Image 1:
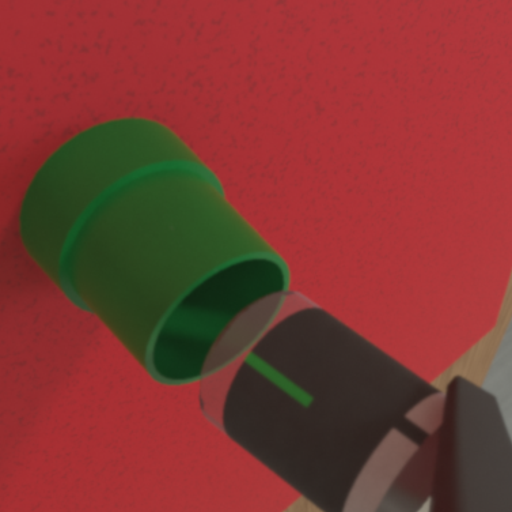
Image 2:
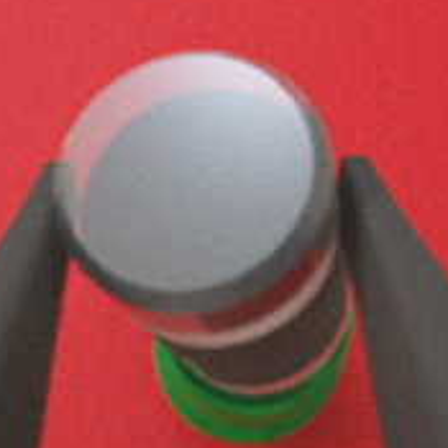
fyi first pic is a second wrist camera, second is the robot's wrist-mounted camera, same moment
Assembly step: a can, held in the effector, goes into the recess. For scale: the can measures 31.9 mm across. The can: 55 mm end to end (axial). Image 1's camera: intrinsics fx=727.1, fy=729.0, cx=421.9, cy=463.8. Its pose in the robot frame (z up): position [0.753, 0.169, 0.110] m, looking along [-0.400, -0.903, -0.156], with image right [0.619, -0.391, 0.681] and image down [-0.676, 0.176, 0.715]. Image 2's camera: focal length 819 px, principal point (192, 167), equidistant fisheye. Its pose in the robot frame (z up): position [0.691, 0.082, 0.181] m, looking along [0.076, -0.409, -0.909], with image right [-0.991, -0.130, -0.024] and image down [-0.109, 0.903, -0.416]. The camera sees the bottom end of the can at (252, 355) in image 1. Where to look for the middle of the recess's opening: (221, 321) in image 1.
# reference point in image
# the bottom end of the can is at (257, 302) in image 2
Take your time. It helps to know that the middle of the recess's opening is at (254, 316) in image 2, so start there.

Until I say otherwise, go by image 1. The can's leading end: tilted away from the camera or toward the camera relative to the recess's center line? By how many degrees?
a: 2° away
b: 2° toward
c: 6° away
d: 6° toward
c
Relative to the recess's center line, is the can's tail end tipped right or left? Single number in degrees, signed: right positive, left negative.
9
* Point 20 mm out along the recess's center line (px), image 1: (284, 390)
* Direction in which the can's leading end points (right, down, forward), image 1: [-0.78, -0.57, 0.24]
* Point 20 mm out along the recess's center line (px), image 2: (260, 284)
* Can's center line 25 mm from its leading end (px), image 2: (231, 255)
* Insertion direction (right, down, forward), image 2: [0.02, 0.42, 0.91]
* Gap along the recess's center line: 9.8 mm
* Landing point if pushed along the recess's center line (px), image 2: (254, 316)
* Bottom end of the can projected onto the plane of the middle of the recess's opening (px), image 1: (221, 321)
